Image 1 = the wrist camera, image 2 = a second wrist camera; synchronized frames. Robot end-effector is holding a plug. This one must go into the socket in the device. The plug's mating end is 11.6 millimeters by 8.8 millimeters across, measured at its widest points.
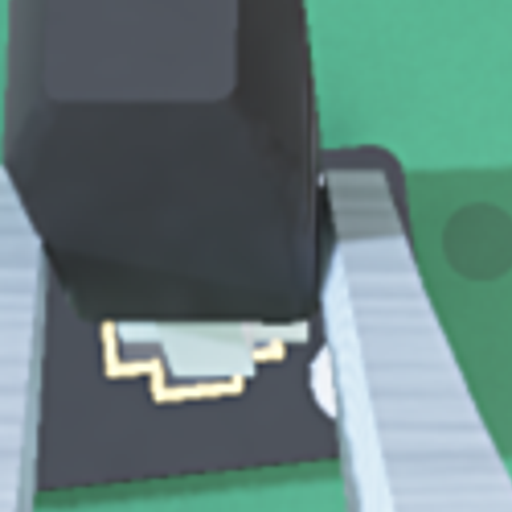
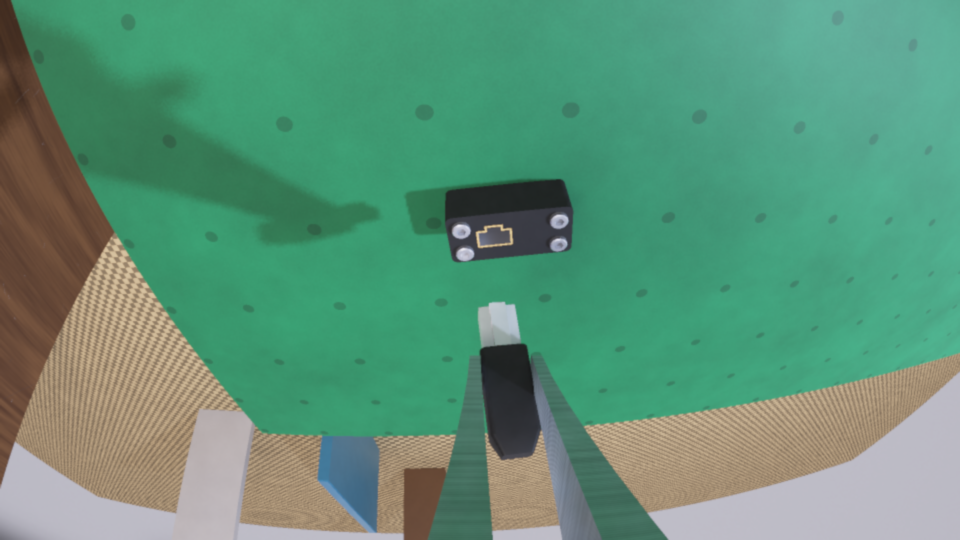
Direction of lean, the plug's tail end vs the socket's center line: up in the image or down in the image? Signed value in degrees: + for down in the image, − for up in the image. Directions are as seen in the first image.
-10

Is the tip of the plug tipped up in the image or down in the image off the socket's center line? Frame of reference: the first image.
Down

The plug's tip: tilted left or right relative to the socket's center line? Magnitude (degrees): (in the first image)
Right, 4°

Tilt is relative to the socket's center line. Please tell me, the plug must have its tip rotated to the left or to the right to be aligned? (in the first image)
To the left.

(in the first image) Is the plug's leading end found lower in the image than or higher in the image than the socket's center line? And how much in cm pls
Lower, 0.11 cm

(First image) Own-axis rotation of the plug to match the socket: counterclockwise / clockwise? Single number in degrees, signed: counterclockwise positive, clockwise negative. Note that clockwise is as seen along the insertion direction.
7

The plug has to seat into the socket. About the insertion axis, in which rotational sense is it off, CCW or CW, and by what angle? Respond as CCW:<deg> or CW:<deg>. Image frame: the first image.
CW:7

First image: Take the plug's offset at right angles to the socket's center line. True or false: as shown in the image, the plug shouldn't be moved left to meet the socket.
False
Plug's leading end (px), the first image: [215, 289]
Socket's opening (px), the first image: [189, 311]
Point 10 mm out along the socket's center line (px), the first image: [187, 301]
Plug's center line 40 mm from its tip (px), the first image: [156, 78]
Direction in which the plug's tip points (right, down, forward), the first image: [0.10, 0.35, 0.93]
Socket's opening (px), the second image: [494, 238]
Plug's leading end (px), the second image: [495, 310]
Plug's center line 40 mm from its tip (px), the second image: [513, 430]
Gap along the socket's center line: 3.55 cm
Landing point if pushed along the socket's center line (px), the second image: [488, 236]
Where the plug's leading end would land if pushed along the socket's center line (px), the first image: [219, 325]
